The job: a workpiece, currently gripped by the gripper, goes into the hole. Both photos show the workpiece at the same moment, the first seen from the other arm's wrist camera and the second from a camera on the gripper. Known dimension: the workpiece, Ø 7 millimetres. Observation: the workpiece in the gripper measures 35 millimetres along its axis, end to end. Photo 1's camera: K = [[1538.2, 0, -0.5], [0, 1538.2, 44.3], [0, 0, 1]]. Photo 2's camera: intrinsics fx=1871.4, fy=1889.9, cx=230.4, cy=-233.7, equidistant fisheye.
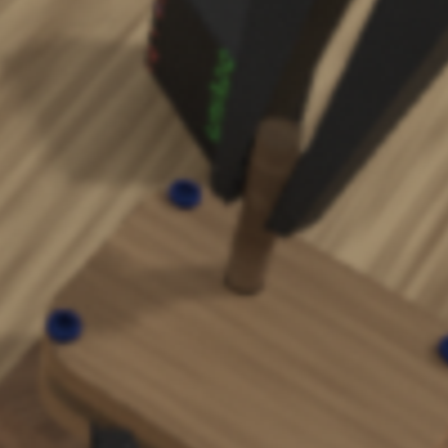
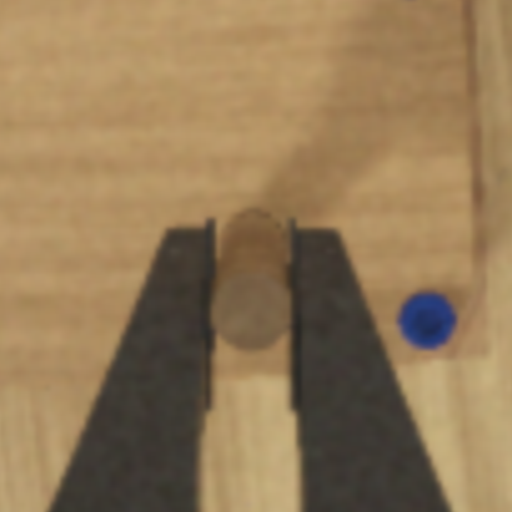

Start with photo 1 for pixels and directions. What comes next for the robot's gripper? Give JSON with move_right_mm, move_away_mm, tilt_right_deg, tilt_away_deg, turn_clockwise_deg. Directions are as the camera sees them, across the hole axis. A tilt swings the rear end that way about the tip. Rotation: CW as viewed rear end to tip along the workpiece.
{"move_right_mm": -0.1, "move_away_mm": 0.0, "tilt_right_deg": 0, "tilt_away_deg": 0, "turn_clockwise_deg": 0}
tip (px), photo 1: (245,275)
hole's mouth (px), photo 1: (244,279)
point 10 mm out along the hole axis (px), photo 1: (253,241)
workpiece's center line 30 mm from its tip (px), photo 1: (274,157)
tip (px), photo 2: (252,246)
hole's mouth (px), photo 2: (252,244)
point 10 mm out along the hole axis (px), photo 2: (252,260)
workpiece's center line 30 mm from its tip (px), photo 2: (251,300)
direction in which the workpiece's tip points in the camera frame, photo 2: [0.01, 0.09, 1.00]
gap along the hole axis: 1.0 mm
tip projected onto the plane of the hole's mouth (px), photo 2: (252,244)
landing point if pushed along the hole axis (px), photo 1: (244,279)
